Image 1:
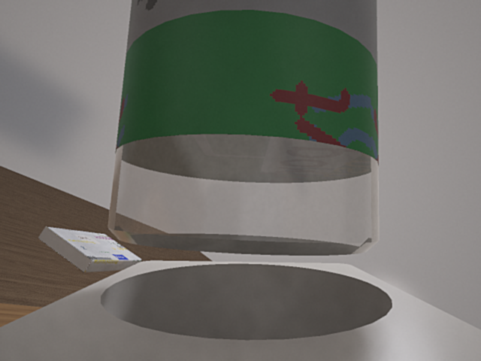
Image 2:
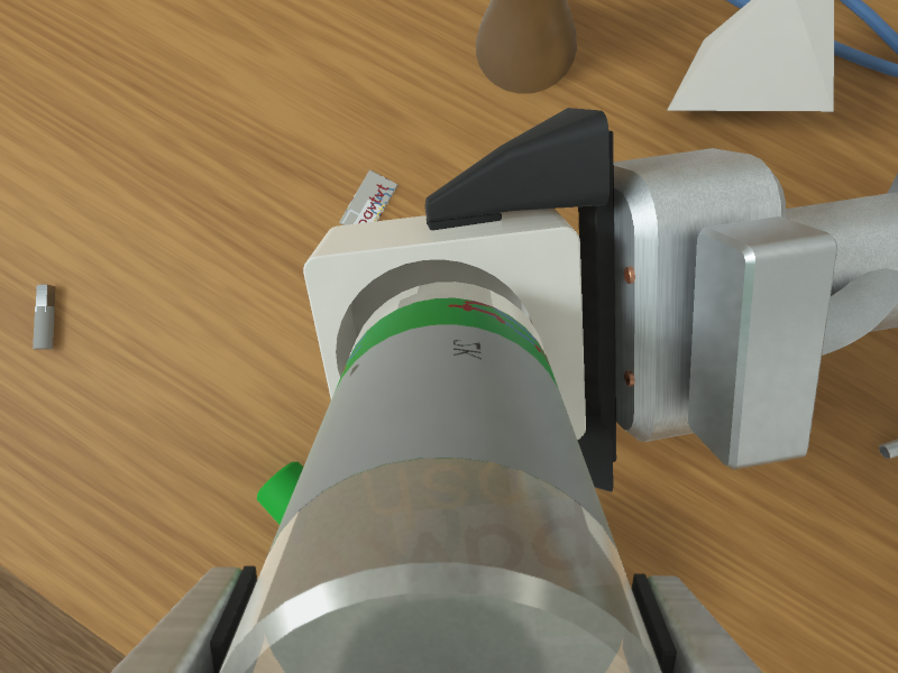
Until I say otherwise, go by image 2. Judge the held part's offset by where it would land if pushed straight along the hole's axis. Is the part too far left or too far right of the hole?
right

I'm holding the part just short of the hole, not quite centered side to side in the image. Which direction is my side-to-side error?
Rightward.

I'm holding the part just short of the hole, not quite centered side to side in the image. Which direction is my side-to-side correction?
Leftward.

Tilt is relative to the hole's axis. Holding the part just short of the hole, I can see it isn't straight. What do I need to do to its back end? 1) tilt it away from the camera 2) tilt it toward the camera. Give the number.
1

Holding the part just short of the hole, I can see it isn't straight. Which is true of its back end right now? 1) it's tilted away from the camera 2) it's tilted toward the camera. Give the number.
2

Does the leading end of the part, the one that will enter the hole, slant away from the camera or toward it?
away
